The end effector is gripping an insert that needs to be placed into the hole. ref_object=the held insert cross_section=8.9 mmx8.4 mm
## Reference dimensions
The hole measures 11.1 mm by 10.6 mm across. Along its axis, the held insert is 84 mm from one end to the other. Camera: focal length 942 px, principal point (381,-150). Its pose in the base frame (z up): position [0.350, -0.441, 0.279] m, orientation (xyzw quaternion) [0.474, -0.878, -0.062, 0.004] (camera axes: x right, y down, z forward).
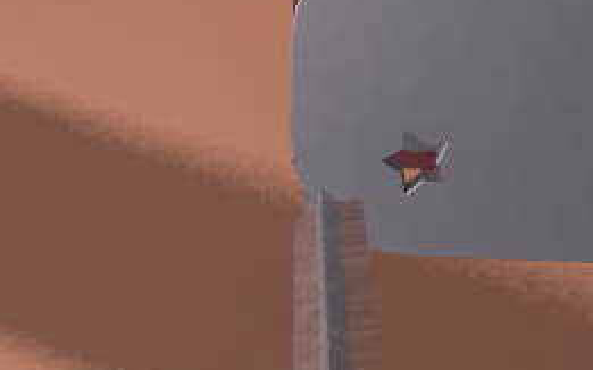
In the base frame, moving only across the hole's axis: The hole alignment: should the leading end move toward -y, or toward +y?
-y
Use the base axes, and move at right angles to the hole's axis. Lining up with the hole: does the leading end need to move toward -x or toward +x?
-x
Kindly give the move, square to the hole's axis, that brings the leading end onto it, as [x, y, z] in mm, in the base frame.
[-12.4, -4.1, 0.0]
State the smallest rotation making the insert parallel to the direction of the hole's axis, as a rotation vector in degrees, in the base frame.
[-6, 5, 0]
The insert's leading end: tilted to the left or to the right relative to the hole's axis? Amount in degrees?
Left, 7.9°
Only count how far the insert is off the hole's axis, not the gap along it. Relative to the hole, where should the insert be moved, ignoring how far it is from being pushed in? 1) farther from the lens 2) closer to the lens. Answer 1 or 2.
1
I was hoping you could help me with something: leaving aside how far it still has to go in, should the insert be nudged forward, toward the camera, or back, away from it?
back
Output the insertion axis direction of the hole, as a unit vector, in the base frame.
[0.00, 0.00, -1.00]
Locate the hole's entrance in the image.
(416,162)
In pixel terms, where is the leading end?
(331,220)
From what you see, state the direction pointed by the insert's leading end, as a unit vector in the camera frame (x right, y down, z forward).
[-0.09, -0.12, 0.99]
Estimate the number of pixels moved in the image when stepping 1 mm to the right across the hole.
6.1
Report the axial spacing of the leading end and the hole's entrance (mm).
34.5 mm
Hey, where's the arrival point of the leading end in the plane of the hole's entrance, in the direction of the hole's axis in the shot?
(353,114)
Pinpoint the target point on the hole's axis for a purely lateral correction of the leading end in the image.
(412,282)
